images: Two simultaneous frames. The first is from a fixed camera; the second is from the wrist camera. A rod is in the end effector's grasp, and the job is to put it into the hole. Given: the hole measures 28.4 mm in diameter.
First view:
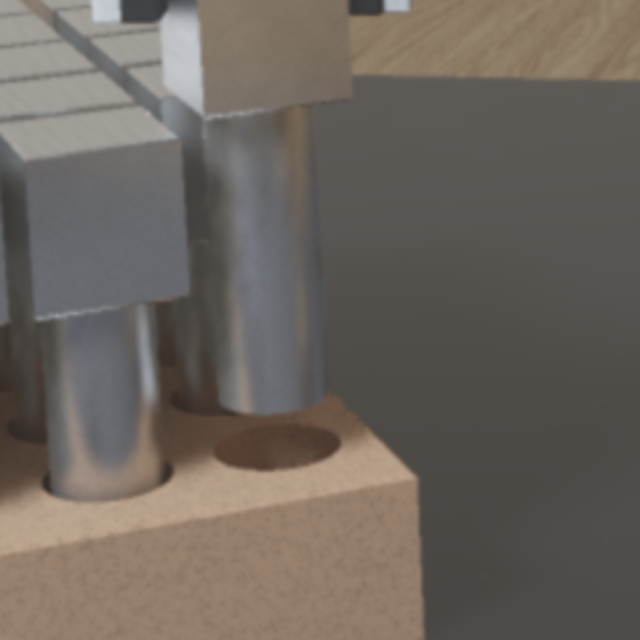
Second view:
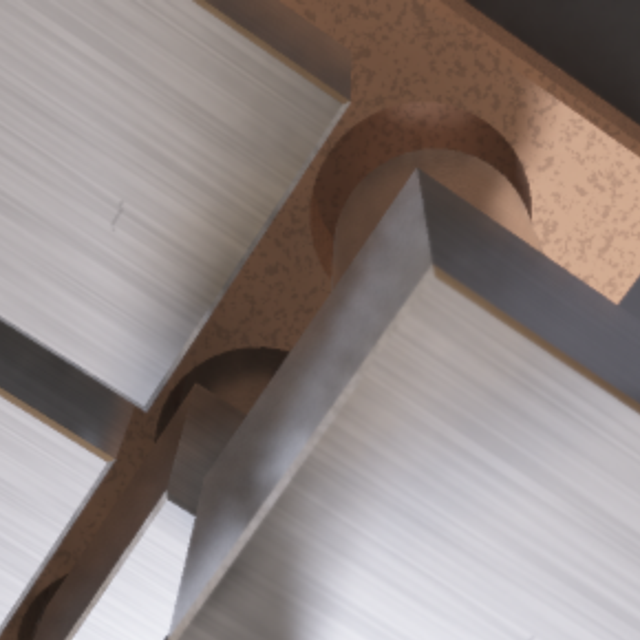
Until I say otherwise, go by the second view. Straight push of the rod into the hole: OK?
Yes. It's lined up and straight, so slide it straight in.
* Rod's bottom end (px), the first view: (274, 394)
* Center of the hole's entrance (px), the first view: (277, 447)
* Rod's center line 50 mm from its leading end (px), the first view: (261, 173)
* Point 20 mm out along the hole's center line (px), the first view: (272, 360)
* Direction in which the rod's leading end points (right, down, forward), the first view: [0.03, 0.98, 0.17]
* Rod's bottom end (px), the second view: (432, 249)
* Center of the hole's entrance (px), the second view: (420, 216)
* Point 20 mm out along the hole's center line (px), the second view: (426, 252)
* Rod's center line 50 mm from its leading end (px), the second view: (452, 369)
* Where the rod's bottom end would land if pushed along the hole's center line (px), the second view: (428, 226)
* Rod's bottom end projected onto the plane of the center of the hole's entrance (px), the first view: (277, 450)
